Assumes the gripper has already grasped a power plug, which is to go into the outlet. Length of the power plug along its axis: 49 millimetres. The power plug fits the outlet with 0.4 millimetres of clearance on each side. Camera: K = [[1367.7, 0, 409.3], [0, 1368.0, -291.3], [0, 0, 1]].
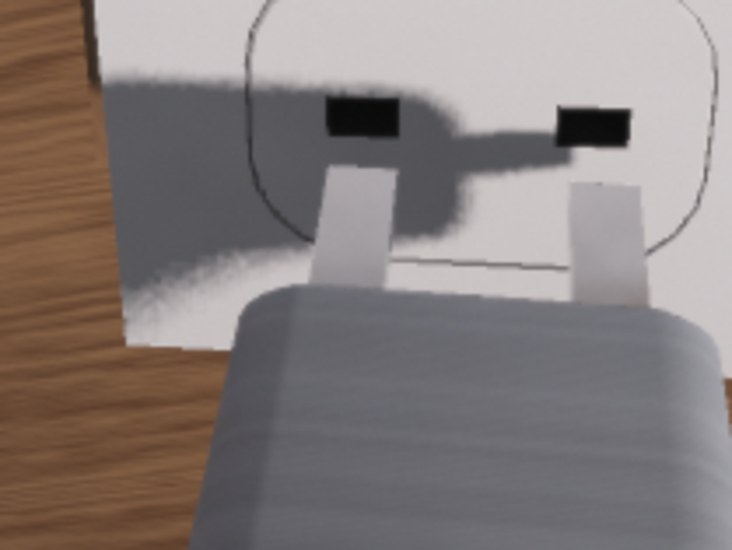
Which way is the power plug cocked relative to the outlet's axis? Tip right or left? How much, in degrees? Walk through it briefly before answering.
Tip at (482, 187)
30 mm back along its center line: (469, 507)
If it were straight, that would be at (478, 481)
The difference has a component of 9.4 px left
At about 13.88 px/mm, that's 9.4 / 13.88 = 0.7 mm
Its tail end leans asin(0.7 / 30) = 1° that way, so its tip points right
Final answer: right, 1°

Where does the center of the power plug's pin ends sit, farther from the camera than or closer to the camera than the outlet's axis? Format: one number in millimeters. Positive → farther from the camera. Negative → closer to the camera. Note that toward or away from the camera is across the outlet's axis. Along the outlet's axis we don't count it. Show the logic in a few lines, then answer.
Tip at (482, 187), outlet at (477, 122)
Gap along the axis ≈ 6.4 mm
Pushed straight in, it lands at (483, 140)
Its miss has a component of 17.9 px farther from the camera
Scale that way ≈ 8.41 px/mm
Offset = 17.9 / 8.41 = 2.1 mm
Final answer: 2.1

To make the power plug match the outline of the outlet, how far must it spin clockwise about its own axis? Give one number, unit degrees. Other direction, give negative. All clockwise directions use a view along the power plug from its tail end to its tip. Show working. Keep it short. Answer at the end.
Across its tip, its midline runs from (329, 176) to (637, 197)
Matched to the outlet, that would run from (329, 177) to (637, 196)
So it's rolled about 0°
Final answer: 0

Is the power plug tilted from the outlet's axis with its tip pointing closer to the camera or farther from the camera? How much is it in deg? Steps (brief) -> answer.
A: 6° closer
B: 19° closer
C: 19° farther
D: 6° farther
Tip at (482, 187)
30 mm back along its center line: (469, 507)
If it were straight, that would be at (478, 481)
The difference has a component of 29.0 px farther from the camera
At about 9.79 px/mm, that's 29.0 / 9.79 = 3.0 mm
Its tail end leans asin(3.0 / 30) = 6° that way, so its tip points closer to the camera
Final answer: A

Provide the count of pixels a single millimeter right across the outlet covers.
10.5
